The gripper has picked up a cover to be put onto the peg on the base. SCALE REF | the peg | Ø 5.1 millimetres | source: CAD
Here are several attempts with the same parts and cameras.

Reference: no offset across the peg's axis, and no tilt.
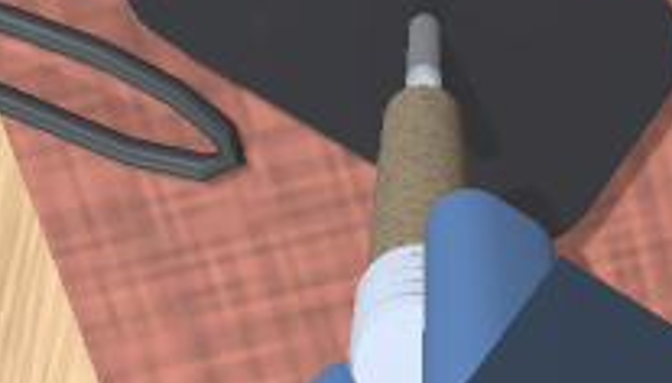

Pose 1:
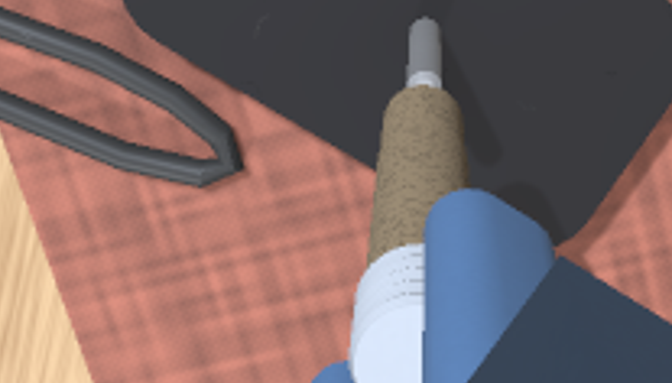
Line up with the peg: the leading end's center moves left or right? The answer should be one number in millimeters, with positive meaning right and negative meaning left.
0.1

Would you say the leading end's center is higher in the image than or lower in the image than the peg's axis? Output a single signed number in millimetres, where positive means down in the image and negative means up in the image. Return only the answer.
0.0

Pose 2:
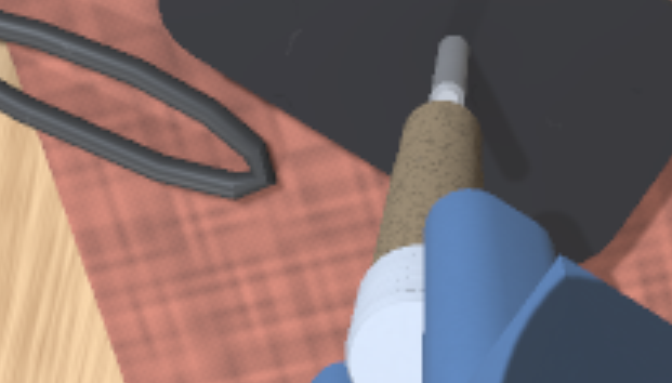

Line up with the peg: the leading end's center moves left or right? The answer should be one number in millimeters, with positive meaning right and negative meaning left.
0.0

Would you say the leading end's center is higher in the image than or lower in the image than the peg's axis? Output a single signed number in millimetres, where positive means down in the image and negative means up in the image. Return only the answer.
0.0
